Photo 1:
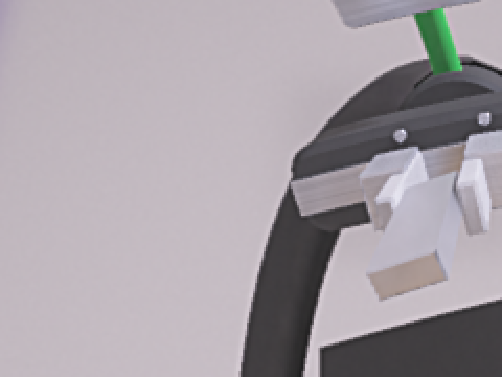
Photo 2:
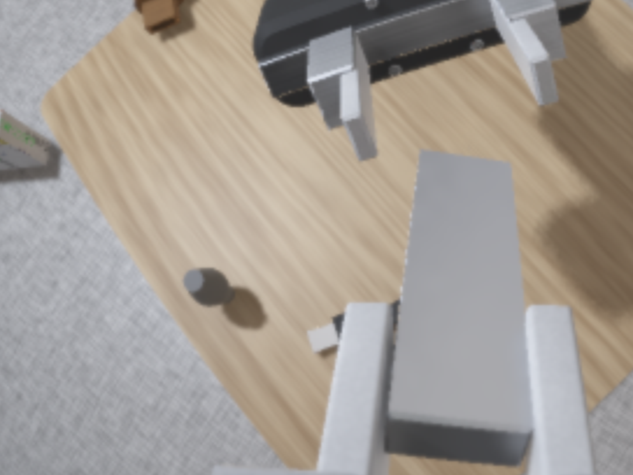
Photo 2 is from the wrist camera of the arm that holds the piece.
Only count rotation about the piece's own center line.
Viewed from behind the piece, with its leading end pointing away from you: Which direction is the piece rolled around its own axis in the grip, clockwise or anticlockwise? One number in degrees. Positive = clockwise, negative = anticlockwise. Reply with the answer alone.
+8

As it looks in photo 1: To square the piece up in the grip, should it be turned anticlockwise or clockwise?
Clockwise

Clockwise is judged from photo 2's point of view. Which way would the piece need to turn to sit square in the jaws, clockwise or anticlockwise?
Anticlockwise

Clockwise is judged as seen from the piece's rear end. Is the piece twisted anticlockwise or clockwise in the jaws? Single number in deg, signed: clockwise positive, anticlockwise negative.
+8
